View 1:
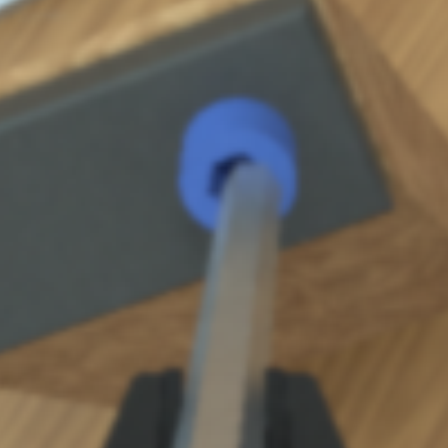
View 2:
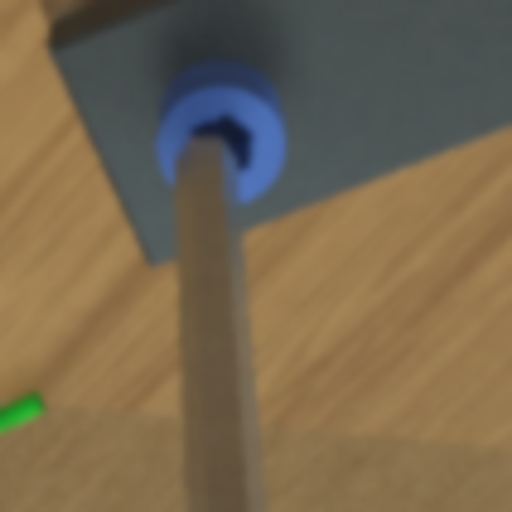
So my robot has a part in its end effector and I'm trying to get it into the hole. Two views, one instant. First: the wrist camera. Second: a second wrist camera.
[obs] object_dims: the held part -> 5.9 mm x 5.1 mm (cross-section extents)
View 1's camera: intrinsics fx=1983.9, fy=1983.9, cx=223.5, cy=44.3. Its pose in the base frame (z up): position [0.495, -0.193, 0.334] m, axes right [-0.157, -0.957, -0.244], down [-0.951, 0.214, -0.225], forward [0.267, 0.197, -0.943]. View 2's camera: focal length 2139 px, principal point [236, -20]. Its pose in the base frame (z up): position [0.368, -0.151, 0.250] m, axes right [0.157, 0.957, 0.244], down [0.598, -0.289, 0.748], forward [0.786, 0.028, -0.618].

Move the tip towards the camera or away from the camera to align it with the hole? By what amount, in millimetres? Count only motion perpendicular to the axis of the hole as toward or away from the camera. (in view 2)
Towards, 0.4 mm
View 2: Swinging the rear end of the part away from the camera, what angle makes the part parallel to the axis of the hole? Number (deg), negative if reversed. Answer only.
-11.1
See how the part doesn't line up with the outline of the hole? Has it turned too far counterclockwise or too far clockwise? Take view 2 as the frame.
clockwise
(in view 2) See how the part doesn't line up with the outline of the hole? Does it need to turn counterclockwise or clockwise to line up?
counterclockwise
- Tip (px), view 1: [253, 187]
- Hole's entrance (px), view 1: [238, 182]
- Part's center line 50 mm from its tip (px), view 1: [233, 340]
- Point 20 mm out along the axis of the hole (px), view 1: [234, 271]
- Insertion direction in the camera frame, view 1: [0.02, -0.35, 0.94]
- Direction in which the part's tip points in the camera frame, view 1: [0.05, -0.17, 0.98]
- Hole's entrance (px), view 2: [221, 147]
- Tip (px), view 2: [204, 159]
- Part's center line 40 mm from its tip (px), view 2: [221, 436]
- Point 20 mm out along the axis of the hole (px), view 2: [224, 230]
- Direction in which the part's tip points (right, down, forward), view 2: [-0.05, -0.46, 0.89]
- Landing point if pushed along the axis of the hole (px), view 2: [204, 151]
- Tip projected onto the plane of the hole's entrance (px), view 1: [253, 179]
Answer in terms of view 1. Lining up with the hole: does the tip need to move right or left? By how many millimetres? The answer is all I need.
Left, 1.6 mm
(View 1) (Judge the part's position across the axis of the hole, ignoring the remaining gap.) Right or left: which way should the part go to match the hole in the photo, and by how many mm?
Left, 1.6 mm
